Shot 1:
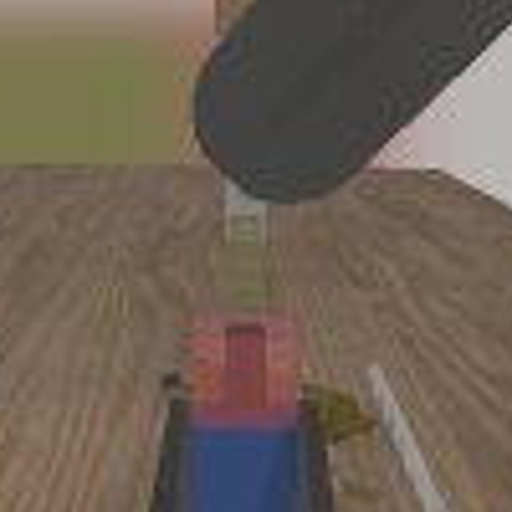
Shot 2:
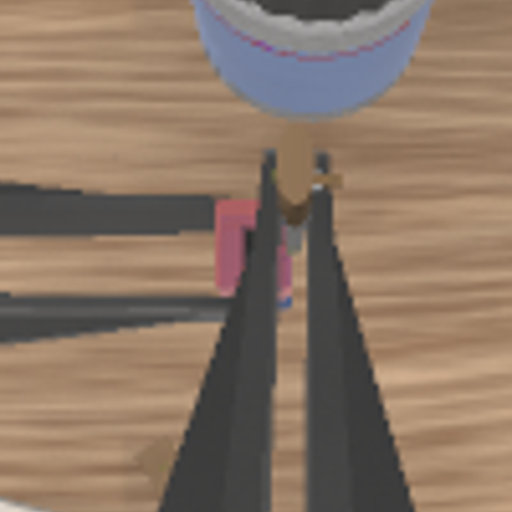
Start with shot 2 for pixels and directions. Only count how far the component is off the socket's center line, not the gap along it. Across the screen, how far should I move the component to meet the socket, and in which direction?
5.6 mm to the left
